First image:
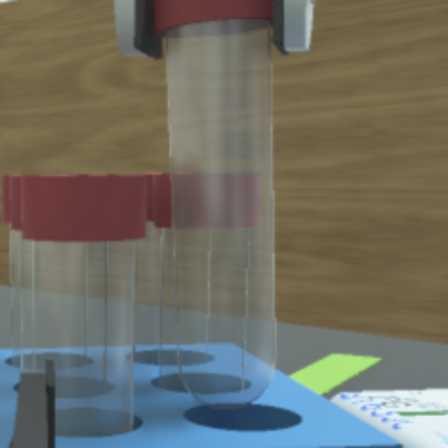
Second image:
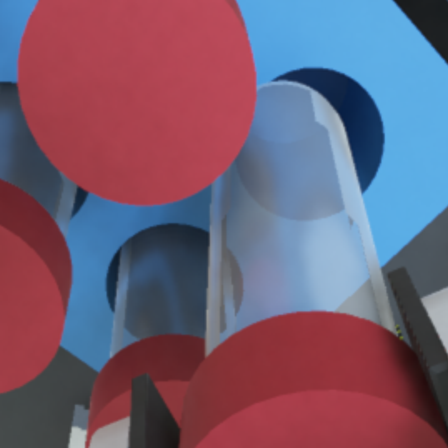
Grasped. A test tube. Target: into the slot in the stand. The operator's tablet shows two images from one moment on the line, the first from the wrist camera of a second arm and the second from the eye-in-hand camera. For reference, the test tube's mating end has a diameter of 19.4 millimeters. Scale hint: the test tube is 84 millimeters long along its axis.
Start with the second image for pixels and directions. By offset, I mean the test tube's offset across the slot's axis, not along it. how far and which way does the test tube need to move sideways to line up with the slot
3.8 mm right
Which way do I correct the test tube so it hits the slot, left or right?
right
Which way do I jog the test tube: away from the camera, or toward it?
away
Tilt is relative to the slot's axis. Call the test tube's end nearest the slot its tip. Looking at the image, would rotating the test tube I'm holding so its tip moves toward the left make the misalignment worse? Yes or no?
No
